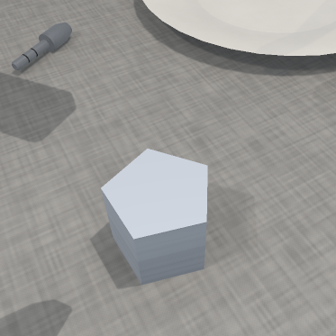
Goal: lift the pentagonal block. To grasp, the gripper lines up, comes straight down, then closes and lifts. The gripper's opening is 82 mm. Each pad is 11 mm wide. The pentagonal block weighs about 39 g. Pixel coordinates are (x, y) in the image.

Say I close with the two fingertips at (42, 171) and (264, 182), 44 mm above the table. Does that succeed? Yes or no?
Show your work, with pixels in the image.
Way in: clear.
Between the pads: nothing. They close 8 mm short of it.
Answer: No
